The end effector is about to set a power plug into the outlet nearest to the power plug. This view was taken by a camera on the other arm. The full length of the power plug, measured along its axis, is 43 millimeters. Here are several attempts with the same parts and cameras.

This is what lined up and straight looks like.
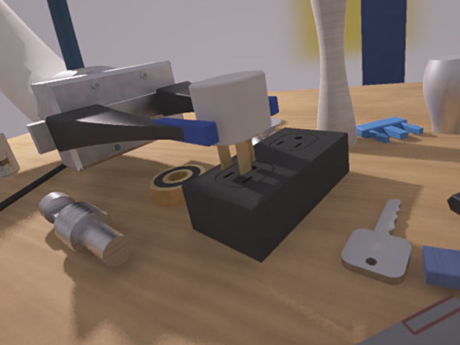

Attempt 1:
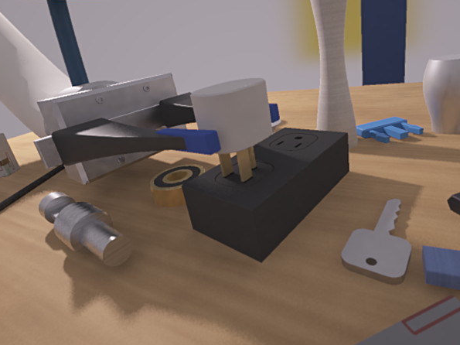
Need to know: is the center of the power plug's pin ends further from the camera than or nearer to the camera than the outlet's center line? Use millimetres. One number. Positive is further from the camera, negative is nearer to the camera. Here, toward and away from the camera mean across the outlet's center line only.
0.1

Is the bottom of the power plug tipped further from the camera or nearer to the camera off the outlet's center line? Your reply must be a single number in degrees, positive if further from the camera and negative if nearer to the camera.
0

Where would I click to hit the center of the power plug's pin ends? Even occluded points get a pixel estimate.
(244, 172)

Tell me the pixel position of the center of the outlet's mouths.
(244, 172)

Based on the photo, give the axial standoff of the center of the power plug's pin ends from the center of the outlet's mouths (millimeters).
0.3

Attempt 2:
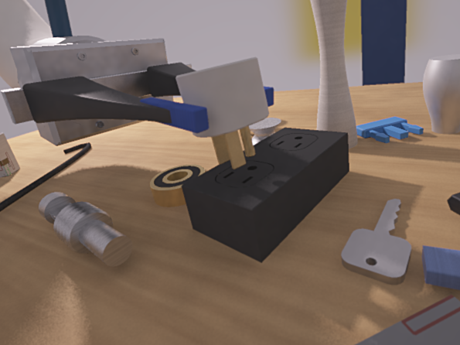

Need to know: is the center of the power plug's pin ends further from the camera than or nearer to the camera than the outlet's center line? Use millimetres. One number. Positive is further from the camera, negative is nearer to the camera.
-6.4

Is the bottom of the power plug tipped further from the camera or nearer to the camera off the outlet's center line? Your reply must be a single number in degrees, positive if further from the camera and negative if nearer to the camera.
-3

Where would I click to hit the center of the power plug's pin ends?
(240, 160)

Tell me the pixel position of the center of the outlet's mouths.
(244, 172)

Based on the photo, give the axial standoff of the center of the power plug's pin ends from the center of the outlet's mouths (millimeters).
9.8

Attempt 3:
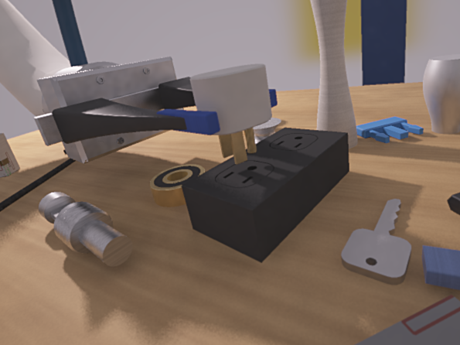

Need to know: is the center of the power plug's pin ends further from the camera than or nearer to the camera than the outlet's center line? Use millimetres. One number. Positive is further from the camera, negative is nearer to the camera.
6.9

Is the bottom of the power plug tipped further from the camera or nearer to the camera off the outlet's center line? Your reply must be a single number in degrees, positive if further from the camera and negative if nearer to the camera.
0

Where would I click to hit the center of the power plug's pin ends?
(243, 155)

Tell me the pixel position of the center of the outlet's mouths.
(244, 172)

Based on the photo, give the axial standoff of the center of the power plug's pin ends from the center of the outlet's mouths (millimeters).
6.4
